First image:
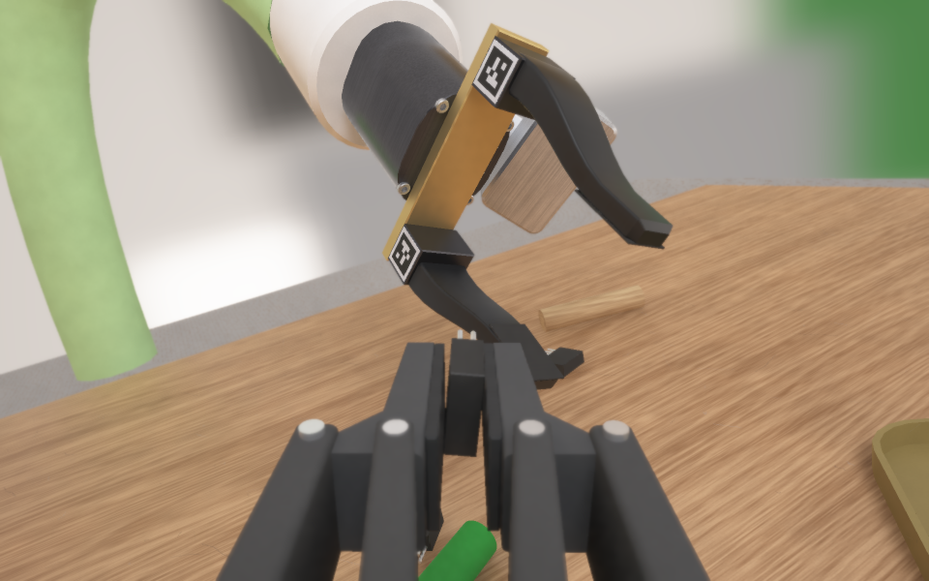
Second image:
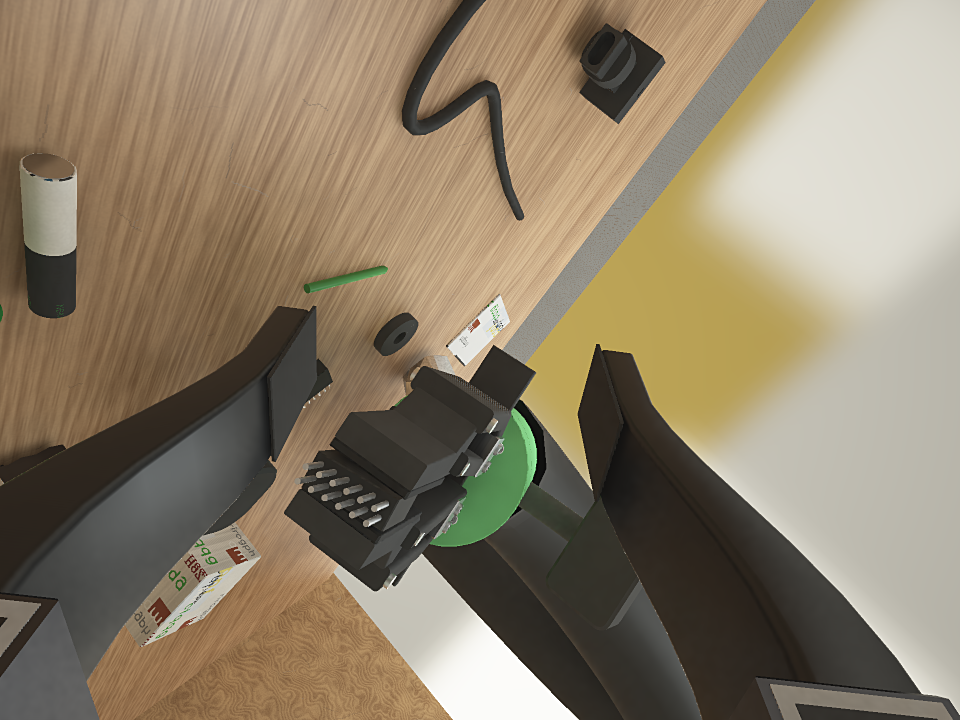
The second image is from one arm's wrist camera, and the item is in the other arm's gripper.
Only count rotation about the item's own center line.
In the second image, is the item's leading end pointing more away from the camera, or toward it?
toward
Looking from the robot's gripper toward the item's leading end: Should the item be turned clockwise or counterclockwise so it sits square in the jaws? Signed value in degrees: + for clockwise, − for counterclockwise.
-5.0
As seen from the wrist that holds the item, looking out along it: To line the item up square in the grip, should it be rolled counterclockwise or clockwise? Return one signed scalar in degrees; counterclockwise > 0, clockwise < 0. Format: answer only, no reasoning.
5.0
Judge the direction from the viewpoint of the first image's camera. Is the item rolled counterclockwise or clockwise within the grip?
clockwise
